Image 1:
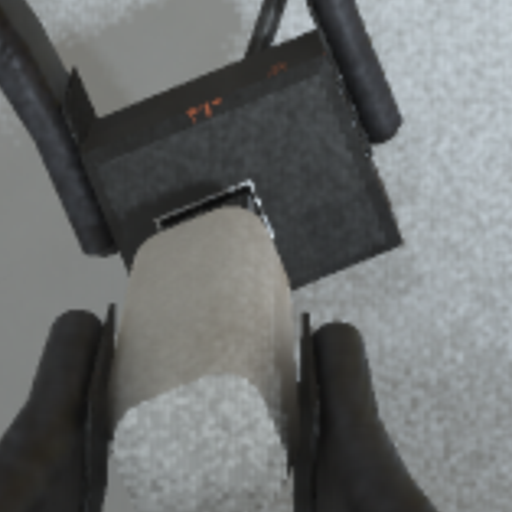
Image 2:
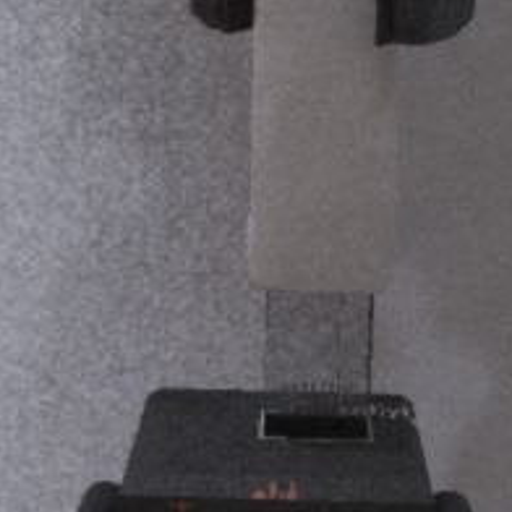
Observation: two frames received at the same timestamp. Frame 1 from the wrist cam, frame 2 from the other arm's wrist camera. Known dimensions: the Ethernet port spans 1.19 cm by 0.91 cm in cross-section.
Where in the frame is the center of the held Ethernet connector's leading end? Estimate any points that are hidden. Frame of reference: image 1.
[214, 235]
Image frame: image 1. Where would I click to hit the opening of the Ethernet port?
[214, 228]
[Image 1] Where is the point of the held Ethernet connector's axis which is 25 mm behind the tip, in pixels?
[209, 313]
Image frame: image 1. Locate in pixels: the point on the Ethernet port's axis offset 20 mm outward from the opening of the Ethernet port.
[210, 287]
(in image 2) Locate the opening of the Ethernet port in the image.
[315, 426]
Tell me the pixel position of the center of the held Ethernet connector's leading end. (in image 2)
[316, 405]
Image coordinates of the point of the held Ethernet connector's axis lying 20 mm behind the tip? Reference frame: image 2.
[321, 232]
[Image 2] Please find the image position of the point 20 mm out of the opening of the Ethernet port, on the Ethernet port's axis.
[320, 253]
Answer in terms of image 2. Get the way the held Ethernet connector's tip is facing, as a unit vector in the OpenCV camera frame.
[-0.02, 0.99, 0.11]
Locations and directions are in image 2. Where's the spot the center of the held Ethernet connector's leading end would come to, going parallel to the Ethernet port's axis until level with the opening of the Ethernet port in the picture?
[315, 425]
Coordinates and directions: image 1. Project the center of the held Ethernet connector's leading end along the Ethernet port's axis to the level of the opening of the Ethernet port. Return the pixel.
[214, 228]
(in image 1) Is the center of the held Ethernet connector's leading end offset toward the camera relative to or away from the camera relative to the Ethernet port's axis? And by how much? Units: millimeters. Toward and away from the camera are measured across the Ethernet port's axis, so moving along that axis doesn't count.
0.1 mm away
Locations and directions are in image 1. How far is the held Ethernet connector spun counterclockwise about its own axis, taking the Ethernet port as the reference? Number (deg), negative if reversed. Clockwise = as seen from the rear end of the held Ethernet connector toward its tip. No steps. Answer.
0
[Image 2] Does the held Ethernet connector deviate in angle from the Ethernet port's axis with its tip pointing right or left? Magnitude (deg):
0°
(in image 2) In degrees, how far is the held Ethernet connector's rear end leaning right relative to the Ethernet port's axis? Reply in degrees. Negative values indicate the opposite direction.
0
